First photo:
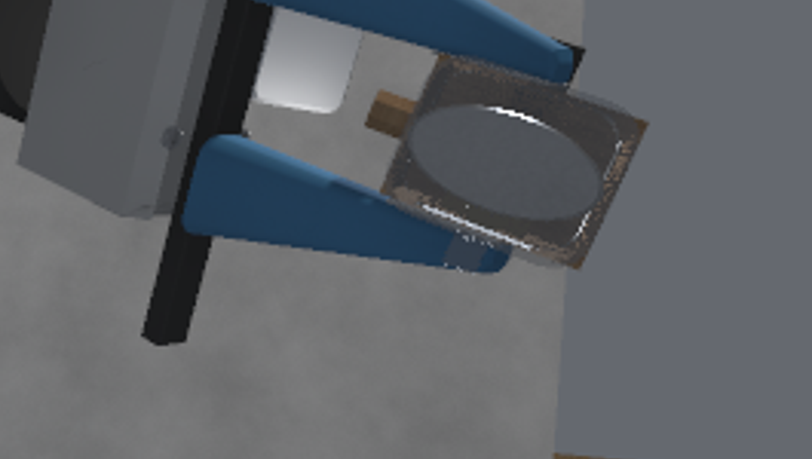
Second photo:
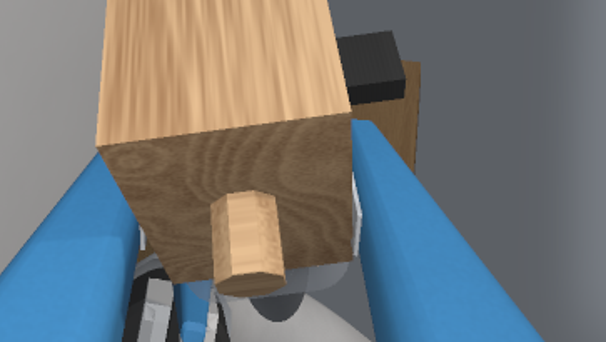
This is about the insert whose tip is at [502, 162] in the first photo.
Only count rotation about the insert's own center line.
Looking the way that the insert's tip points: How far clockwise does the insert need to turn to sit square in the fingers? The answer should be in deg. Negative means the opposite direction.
6

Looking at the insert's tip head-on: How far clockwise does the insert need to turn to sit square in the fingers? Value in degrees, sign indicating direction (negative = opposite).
-6
